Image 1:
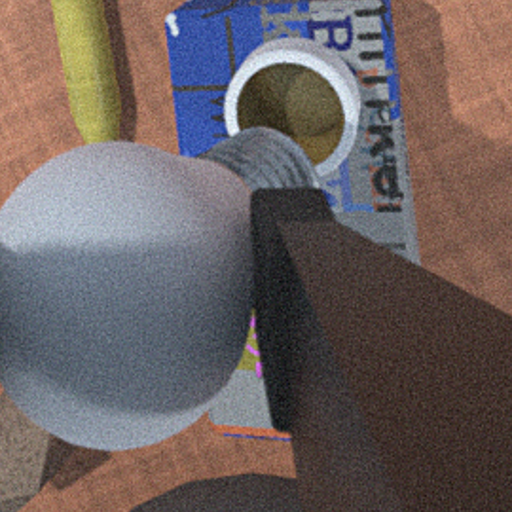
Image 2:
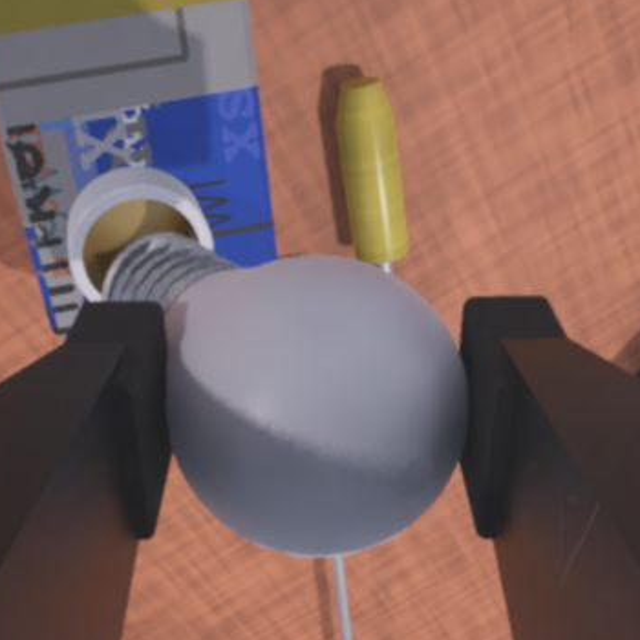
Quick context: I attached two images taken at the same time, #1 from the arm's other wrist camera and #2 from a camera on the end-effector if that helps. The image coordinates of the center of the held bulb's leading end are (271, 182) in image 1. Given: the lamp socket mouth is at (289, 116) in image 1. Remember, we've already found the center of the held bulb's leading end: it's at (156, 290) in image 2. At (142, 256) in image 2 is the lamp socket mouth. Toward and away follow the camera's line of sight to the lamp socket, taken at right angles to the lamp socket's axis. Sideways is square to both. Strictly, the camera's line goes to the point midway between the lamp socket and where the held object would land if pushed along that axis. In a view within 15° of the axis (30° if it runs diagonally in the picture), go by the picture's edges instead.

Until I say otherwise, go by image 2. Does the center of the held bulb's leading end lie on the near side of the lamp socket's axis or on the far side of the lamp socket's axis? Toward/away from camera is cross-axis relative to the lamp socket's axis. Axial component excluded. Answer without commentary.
Near side
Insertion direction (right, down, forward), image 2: [-0.22, -0.49, 0.84]
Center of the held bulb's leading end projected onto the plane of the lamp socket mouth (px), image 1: (288, 136)
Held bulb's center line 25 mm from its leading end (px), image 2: (257, 363)
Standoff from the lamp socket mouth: 21 mm
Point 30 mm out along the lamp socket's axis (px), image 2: (165, 343)
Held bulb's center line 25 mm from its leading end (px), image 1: (173, 247)
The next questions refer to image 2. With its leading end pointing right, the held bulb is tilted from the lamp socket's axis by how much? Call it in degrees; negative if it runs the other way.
-21
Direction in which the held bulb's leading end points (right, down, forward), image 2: [-0.55, -0.41, 0.73]
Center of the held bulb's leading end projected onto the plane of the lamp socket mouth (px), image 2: (141, 235)
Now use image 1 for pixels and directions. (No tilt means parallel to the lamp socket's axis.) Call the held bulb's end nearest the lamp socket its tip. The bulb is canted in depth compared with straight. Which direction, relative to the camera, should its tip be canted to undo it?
Away from the camera
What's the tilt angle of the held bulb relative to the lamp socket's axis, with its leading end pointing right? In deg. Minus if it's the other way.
19
